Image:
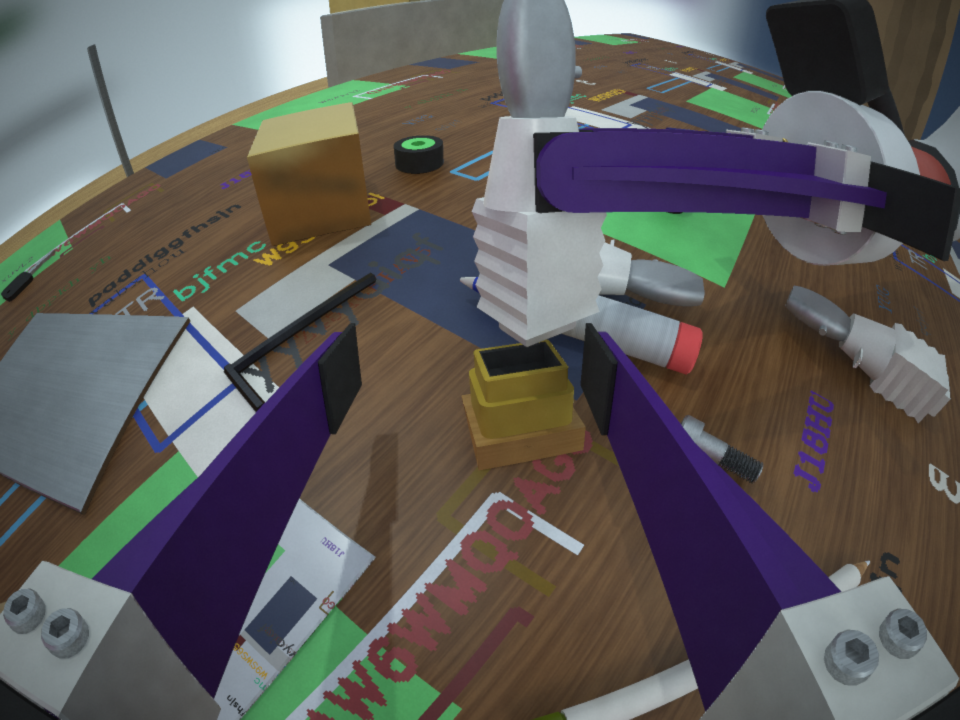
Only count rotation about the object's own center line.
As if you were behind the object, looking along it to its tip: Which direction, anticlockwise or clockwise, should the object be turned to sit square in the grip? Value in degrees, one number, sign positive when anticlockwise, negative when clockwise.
-19
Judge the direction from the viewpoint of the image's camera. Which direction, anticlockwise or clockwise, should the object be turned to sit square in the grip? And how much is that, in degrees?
clockwise, 19 deg
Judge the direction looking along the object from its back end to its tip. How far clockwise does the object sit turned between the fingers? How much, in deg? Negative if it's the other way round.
-19
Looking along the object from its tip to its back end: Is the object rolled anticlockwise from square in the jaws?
no
